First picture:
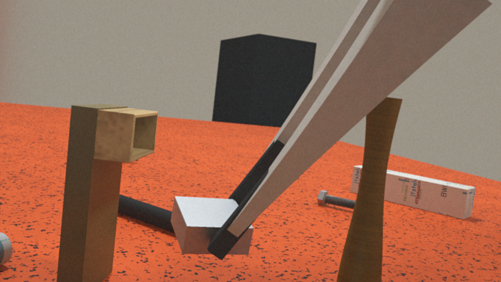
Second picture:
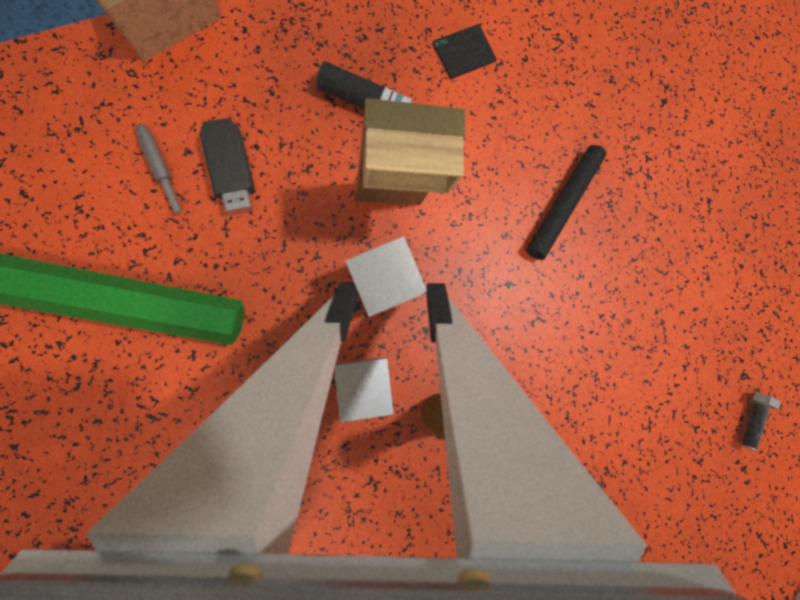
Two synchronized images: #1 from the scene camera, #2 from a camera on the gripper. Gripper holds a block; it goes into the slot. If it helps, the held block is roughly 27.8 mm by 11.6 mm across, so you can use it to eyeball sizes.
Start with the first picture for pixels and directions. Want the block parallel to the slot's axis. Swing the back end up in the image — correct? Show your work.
Leading end at x=178, y=223
10 mm back along its center line: x=202, y=224
If it were straight, that would be at x=202, y=226
The difference has a component of 1.7 px up in the image
At about 2.52 px/mm, that's 1.7 / 2.52 = 0.7 mm
Its back end leans asin(0.7 / 10) = 4° that way, so its leading end points down in the image
So: no
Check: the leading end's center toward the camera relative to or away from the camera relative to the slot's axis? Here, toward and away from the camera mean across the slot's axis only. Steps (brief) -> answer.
The first picture: leading end at x=178, y=223, slot at x=145, y=135
The second picture: leading end at x=375, y=249, slot at x=410, y=182
Let g be the gap along the axis, d the offset away from the first picture's camera, and s the offset downward in the first picture
s ≈ 33.8 mm
In the first picture it looks 17.1 mm out along the axis: 0.96 g + 0.27 d - 0.02 s = 17.1
In the second picture it looks -15.8 mm across the axis (right is positive): 0.93 d - 0.37 s = -15.8
Solving: g = 19.5 mm, d = -3.5 mm
So: toward
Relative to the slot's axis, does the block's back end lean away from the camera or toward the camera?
away
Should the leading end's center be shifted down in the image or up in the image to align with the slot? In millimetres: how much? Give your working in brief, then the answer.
Leading end at x=178, y=223, slot at x=145, y=135
Gap along the axis ≈ 19.5 mm
Pushed straight in, it lands at x=130, y=217
Its miss has a component of 82.9 px down in the image
Scale that way ≈ 2.45 px/mm
Offset = 82.9 / 2.45 = 33.8 mm
So: up, 33.8 mm
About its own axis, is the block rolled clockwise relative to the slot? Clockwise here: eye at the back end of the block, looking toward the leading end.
no
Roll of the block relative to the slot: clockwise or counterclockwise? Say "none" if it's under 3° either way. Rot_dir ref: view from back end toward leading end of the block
counterclockwise
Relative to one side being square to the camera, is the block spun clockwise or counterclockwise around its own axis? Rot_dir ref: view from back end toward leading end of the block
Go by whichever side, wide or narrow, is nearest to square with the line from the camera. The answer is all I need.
counterclockwise
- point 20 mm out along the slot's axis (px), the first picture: x=192, y=141
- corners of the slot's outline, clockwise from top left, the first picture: x=135, y=117, x=157, y=114, x=153, y=150, x=131, y=159
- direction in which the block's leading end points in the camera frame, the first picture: [-0.94, -0.09, -0.33]
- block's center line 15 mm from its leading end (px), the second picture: x=388, y=280
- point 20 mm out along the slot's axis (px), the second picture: x=410, y=234
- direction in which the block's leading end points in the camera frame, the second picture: [-0.39, -0.92, 0.00]
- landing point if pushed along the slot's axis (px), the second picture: x=376, y=207
